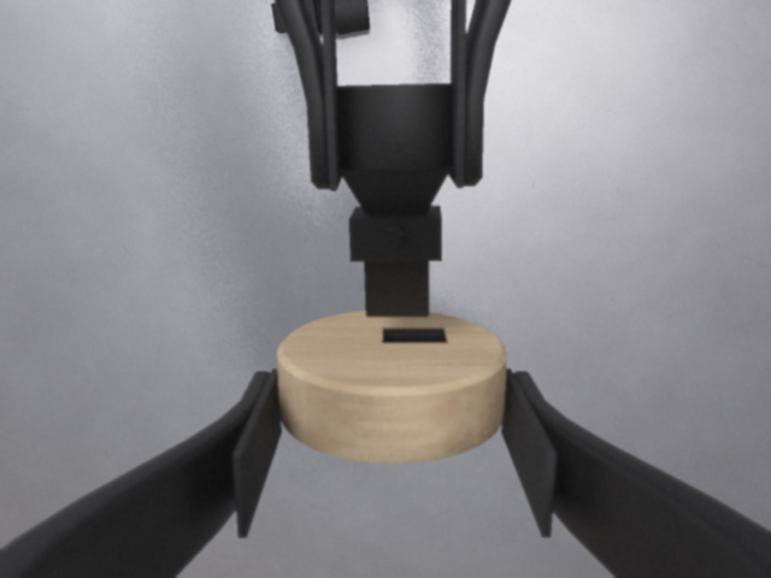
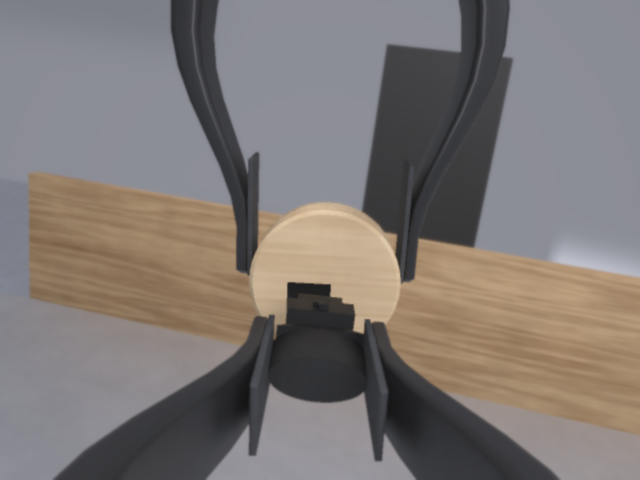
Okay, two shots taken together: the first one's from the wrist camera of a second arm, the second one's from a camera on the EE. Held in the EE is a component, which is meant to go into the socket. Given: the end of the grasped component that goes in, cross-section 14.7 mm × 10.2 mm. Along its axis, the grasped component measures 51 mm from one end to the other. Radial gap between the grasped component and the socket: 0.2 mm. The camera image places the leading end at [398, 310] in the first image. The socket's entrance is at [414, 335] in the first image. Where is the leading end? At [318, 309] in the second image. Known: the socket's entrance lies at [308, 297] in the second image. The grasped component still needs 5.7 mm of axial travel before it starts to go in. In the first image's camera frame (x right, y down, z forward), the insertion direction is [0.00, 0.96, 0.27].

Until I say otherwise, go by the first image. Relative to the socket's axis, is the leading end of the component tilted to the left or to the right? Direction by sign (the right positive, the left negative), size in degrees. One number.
+1
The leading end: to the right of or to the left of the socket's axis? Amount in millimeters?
left, 3.9 mm
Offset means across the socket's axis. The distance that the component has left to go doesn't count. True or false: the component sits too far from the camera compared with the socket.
True
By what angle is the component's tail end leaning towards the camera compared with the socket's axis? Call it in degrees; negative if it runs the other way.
+2
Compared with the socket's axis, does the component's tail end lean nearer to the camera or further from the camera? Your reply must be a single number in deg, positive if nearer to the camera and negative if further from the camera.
+2
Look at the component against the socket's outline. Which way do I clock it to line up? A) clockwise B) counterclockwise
B
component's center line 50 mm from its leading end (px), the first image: [394, 91]
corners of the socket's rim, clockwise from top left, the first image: [382, 328], [444, 328], [448, 343], [382, 343]
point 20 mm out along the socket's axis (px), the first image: [415, 253]
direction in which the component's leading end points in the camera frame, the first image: [0.02, 0.95, 0.30]
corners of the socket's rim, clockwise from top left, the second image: [287, 281], [331, 284], [329, 313], [286, 310]
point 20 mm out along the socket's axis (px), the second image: [305, 319]
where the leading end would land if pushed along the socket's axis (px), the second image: [319, 303]
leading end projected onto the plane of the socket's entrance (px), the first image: [397, 332]
